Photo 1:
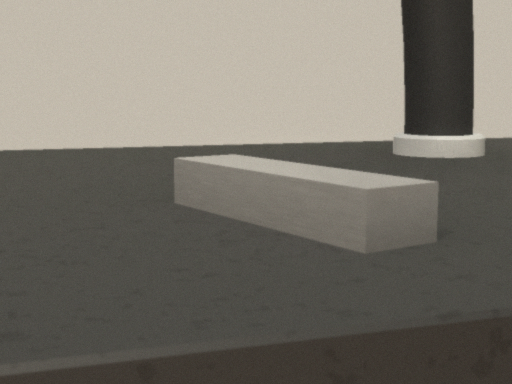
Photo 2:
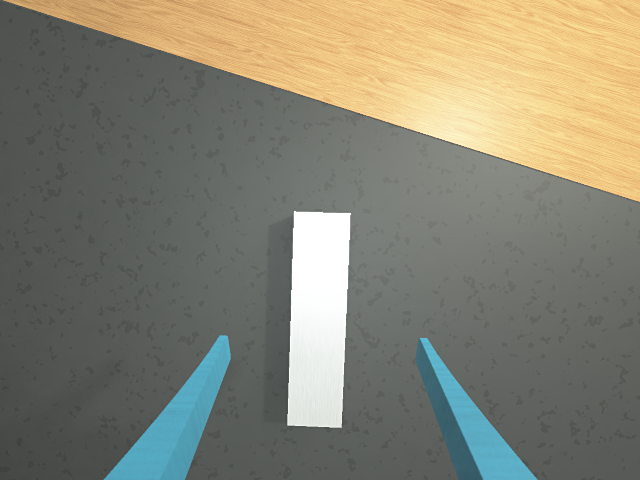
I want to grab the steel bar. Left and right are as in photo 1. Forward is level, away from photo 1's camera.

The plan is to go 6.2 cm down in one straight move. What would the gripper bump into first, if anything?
Nothing
